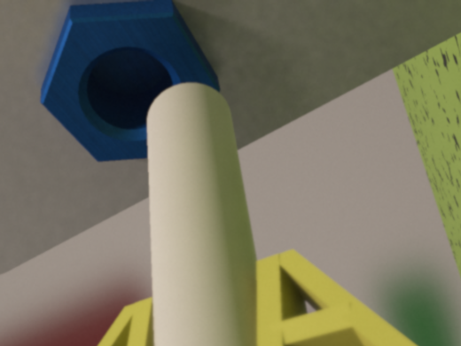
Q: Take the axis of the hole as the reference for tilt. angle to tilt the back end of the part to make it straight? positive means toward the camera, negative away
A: -3.2°
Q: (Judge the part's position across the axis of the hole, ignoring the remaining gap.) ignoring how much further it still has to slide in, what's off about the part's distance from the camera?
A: it's too close
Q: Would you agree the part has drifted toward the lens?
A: Yes
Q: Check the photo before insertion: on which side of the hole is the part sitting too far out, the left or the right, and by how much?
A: The right, 8.5 mm
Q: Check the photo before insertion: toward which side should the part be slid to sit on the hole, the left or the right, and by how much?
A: The left, 8.5 mm
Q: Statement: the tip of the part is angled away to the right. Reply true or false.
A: true
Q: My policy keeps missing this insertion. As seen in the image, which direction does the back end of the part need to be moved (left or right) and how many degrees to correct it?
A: Right, 1.8 degrees
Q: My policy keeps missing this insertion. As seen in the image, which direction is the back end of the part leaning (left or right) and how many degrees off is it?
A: Left, 1.8 degrees
